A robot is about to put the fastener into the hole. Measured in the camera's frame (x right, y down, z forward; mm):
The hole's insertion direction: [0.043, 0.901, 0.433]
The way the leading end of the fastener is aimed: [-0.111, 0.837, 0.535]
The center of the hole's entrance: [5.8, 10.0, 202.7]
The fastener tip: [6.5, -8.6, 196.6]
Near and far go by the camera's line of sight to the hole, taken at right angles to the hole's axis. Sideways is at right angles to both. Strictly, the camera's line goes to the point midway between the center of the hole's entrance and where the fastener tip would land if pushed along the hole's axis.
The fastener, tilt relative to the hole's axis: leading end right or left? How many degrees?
8.9° left
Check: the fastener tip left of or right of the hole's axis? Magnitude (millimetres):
1.5 mm right
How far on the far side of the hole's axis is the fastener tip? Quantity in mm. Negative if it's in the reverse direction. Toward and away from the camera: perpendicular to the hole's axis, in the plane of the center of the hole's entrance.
2.6
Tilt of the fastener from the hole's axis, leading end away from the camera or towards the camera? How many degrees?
6.8° away
